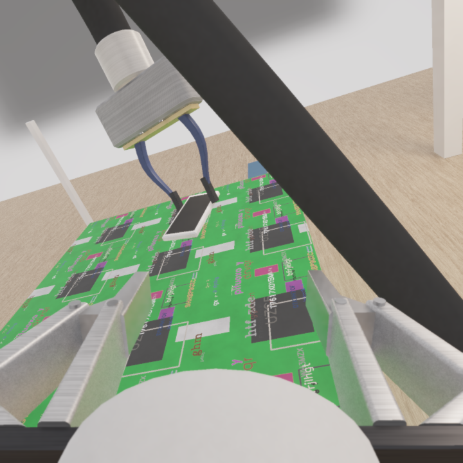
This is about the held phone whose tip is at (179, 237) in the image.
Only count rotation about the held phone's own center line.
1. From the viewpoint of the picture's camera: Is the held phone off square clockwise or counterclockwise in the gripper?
clockwise
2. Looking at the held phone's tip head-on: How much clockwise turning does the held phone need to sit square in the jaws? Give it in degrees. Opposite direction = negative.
-13
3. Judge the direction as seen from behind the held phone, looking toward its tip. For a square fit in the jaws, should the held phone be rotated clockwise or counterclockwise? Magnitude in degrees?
13° clockwise
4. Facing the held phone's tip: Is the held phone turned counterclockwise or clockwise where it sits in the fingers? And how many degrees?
13° clockwise
